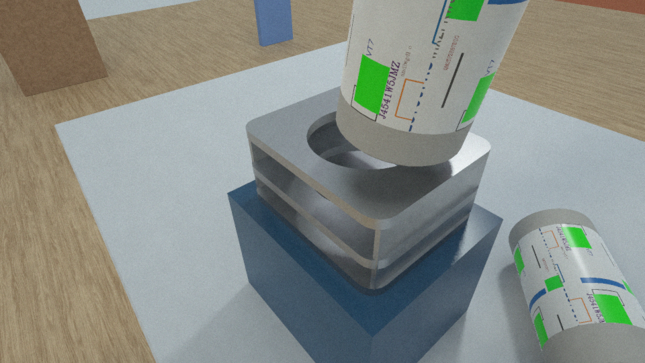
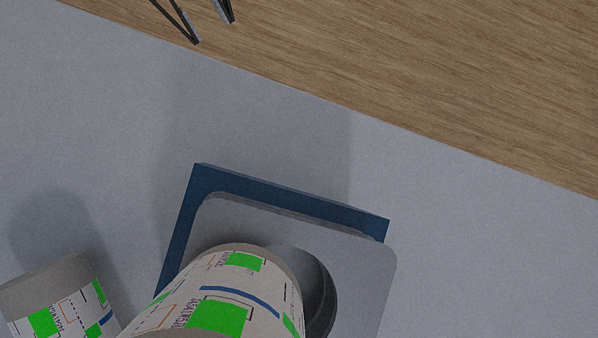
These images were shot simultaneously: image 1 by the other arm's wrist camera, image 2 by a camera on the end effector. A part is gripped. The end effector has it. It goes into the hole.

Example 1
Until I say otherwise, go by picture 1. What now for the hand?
Swing the part's tail end 8° left and 3° to the far side, pivoting on its leading end. Move the part 17 mm left and 15 mm to the far side. Then slide it straight in.
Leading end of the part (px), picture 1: (397, 127)
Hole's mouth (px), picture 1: (364, 134)
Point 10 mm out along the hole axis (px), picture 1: (365, 119)
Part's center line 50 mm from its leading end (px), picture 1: (427, 29)
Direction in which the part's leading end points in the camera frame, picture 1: [-0.11, 0.73, 0.68]
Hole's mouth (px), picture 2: (277, 306)
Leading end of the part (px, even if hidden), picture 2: (237, 306)
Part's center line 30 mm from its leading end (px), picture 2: (228, 331)
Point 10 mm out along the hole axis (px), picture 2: (279, 313)
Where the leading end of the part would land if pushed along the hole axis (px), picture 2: (237, 296)
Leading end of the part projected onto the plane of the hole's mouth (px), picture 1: (395, 150)
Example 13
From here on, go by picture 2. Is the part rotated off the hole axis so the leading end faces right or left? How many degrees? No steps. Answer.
Right, 9°
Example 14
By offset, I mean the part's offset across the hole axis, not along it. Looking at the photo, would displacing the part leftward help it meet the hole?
No
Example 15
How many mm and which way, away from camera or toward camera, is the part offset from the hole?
10 mm toward the camera.
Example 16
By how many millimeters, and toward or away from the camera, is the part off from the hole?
10 mm toward the camera.
